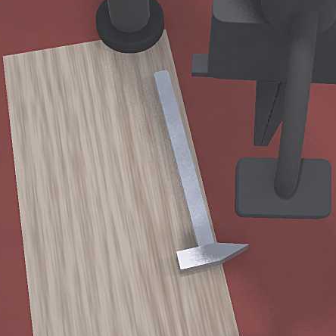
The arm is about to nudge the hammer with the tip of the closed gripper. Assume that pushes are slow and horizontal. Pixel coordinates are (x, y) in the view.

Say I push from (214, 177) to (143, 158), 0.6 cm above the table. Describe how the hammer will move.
It slides, and turns counterclockwise by about 25° (seen from above).
